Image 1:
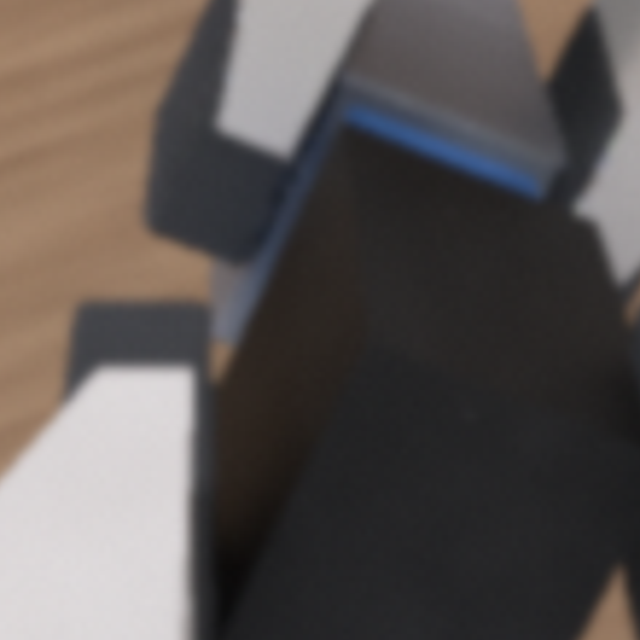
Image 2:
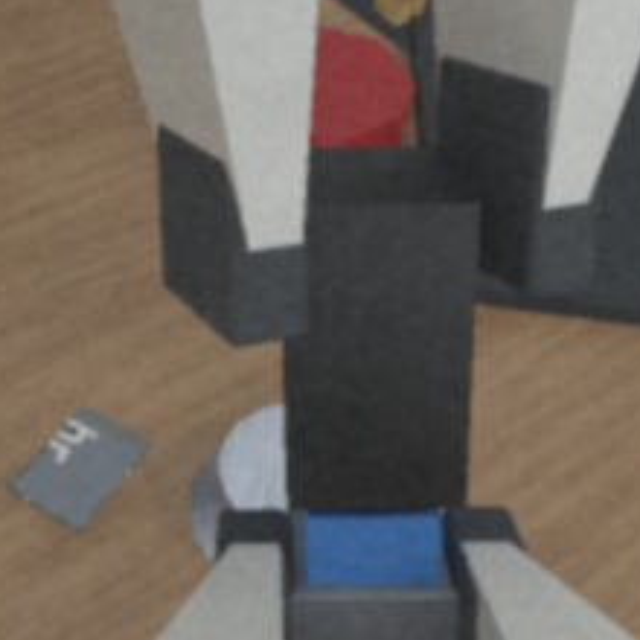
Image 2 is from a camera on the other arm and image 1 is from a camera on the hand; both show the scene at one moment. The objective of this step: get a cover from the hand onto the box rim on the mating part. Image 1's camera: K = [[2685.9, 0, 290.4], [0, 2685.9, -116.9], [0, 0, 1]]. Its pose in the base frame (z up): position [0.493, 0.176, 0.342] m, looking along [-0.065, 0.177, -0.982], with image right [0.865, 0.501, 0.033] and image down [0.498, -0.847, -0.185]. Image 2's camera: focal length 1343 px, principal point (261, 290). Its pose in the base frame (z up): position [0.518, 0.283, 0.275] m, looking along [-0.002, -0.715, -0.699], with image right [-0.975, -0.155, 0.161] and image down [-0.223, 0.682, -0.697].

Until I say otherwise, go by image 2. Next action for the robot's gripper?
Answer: It's lined up and straight, so slide it straight on.

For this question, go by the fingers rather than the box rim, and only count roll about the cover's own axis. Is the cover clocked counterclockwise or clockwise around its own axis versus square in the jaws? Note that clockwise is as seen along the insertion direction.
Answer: clockwise

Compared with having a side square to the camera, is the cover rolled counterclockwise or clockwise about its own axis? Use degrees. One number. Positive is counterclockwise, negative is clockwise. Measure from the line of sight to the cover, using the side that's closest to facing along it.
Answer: +5
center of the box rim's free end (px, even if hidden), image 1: (394, 304)
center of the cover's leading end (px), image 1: (398, 315)
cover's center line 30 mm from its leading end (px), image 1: (431, 549)
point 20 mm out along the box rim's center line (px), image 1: (413, 447)
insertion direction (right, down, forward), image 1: [-0.02, -0.28, 0.96]
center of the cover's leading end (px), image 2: (368, 459)
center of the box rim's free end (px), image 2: (368, 475)
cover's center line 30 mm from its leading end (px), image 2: (371, 198)
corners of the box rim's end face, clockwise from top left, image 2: (302, 439), (421, 438), (441, 516), (307, 517)
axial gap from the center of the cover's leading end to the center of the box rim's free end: 2.2 mm
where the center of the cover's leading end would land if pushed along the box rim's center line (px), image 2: (368, 476)
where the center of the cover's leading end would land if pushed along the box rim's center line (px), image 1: (396, 301)
